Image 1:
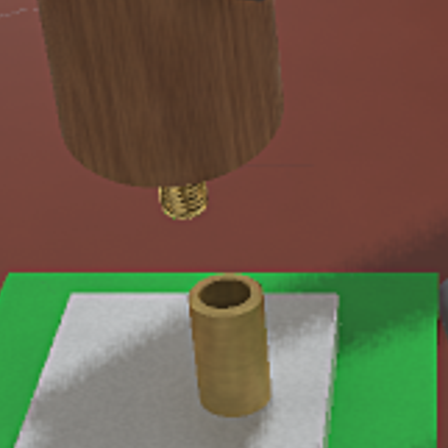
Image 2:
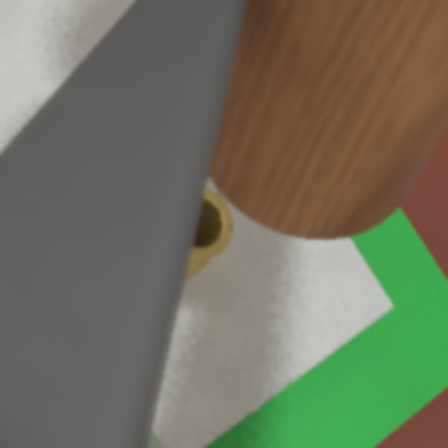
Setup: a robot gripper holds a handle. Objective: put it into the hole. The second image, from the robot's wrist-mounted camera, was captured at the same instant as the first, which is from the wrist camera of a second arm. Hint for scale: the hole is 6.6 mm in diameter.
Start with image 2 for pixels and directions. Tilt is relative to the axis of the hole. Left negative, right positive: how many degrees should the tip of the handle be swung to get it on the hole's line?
-9.2°

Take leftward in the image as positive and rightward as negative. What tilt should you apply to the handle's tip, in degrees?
9.2°

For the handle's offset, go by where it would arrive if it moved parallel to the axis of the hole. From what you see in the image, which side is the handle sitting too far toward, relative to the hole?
The right

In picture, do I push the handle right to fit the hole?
No

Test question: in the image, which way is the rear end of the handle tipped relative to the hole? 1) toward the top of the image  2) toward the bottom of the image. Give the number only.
1

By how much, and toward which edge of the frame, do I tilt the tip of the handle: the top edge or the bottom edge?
9.2° toward the top edge
